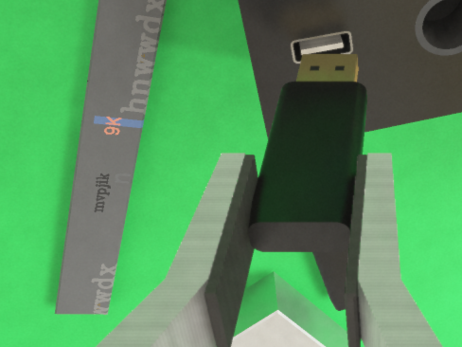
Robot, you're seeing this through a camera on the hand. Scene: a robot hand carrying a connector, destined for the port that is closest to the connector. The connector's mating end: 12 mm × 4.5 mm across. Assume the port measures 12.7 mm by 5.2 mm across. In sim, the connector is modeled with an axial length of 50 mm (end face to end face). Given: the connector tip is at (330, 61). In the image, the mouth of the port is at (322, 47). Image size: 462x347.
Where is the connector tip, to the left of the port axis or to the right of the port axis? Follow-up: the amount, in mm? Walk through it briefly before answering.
Tip at (330, 61), port at (322, 47)
Gap along the axis ≈ 6.1 mm
Pushed straight in, it lands at (326, 47)
Its miss has a component of 4.0 px to the right
Scale that way ≈ 4.46 px/mm
Offset = 4.0 / 4.46 = 0.9 mm
So: Right, 0.9 mm
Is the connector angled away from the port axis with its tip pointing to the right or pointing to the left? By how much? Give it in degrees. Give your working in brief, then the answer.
Tip at (330, 61)
30 mm back along its center line: (314, 153)
If it were straight, that would be at (355, 148)
The difference has a component of 40.4 px to the left
At about 5.49 px/mm, that's 40.4 / 5.49 = 7.4 mm
Its back end leans asin(7.4 / 30) = 14° that way, so its tip points to the right
So: Right, 14°
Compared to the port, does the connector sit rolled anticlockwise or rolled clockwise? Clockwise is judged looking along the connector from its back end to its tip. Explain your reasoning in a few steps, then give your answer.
Across its tip, its midline runs from (303, 61) to (357, 61)
Matched to the port, that would run from (303, 63) to (357, 60)
So it's rolled about 3° clockwise
So: Clockwise
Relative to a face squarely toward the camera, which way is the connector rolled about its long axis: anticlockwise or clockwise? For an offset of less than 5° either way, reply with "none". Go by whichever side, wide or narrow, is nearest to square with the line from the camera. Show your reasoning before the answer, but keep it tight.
Across its tip, its midline runs from (303, 61) to (357, 61)
Square to the camera, that would run from (303, 57) to (357, 66)
So it's rolled about 12° anticlockwise
So: Anticlockwise
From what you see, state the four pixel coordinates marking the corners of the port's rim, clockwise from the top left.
(292, 42), (348, 32), (351, 51), (295, 62)
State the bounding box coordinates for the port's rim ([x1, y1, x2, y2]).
[292, 32, 351, 62]
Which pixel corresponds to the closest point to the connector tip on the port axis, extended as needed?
(326, 61)
